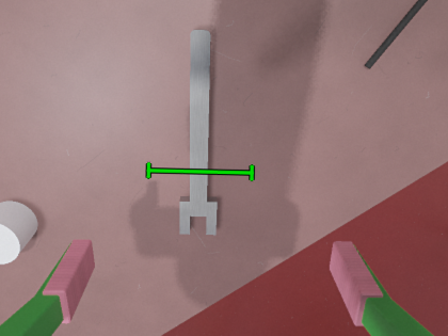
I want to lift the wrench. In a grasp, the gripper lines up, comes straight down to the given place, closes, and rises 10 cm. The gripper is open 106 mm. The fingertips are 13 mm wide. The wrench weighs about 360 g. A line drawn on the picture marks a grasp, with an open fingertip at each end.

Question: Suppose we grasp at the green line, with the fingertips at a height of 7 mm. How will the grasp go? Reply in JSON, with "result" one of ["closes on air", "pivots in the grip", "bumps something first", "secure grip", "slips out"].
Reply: {"result": "secure grip"}
